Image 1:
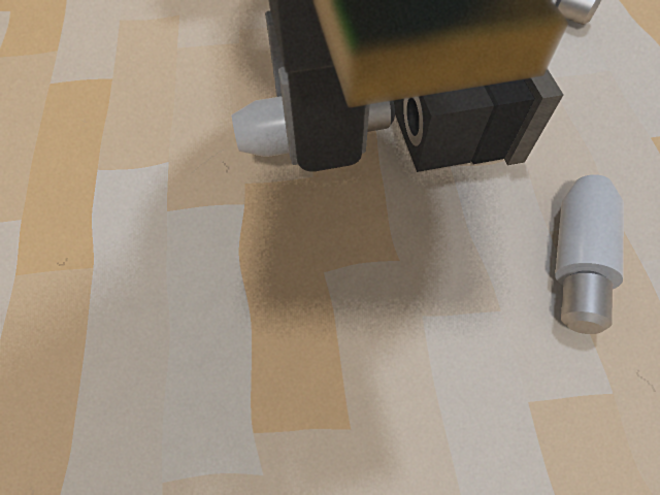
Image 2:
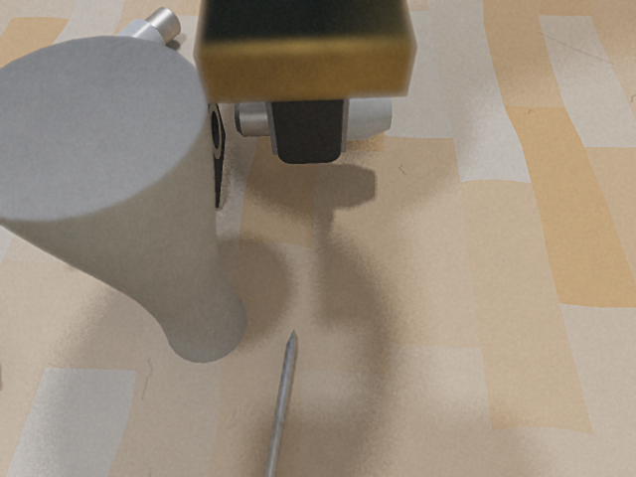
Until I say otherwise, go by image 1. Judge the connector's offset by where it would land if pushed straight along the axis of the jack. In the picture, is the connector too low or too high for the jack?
It's too high in the picture.
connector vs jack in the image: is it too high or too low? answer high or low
high
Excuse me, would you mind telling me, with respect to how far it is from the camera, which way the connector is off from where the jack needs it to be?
Too near the camera
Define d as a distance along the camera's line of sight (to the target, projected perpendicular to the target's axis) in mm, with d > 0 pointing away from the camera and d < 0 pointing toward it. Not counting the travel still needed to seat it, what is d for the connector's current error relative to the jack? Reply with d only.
-3.4
